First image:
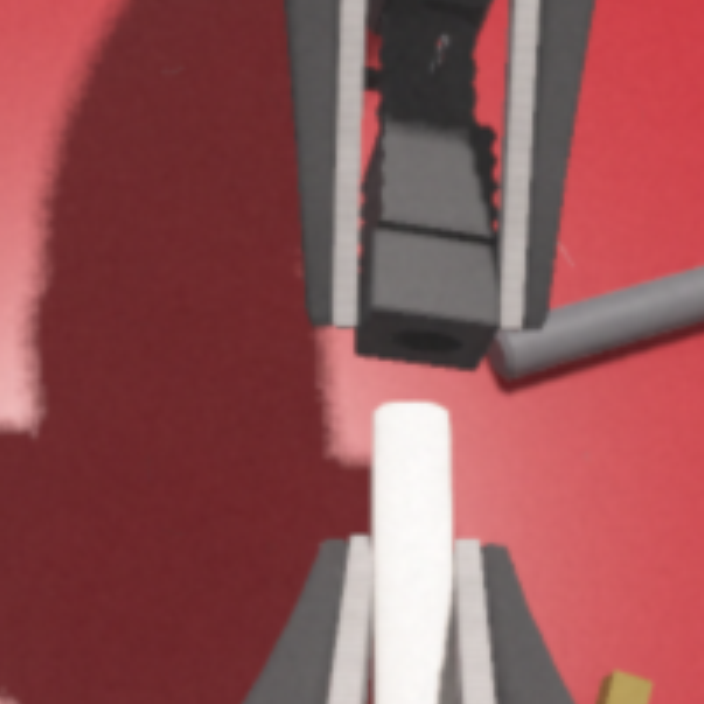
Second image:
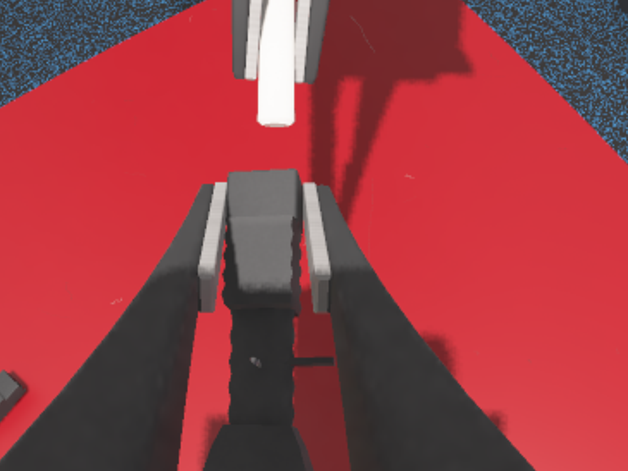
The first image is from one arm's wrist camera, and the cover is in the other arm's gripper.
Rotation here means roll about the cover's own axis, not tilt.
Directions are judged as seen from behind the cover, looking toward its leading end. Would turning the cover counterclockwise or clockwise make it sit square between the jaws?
clockwise
